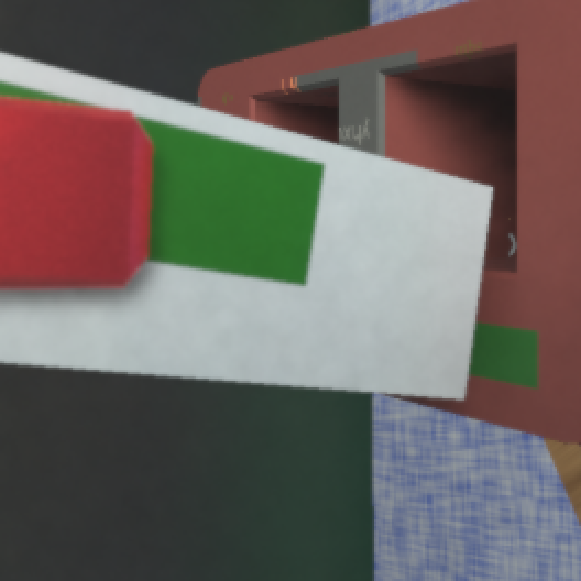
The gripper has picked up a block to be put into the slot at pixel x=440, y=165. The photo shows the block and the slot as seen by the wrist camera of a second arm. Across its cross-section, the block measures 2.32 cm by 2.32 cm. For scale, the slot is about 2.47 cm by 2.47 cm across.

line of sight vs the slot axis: 50.1°
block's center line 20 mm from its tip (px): (271, 260)
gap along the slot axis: 4 mm
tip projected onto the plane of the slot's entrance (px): (440, 284)
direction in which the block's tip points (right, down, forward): [0.78, 0.18, 0.60]
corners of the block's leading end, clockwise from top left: (374, 196), (492, 194), (465, 393), (349, 366)

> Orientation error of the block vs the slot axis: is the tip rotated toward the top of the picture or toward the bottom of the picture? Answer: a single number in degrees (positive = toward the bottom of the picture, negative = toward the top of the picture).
10.5

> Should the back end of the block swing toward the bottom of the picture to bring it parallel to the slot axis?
yes
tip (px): (415, 285)

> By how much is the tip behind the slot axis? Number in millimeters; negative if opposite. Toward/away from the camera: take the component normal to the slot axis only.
0
